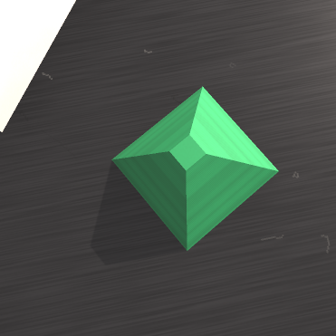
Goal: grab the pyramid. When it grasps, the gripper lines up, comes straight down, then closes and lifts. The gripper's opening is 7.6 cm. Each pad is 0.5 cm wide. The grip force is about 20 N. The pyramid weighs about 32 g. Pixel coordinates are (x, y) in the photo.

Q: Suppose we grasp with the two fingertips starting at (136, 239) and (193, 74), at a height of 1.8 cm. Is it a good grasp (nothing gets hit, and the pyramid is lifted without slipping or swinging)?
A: No
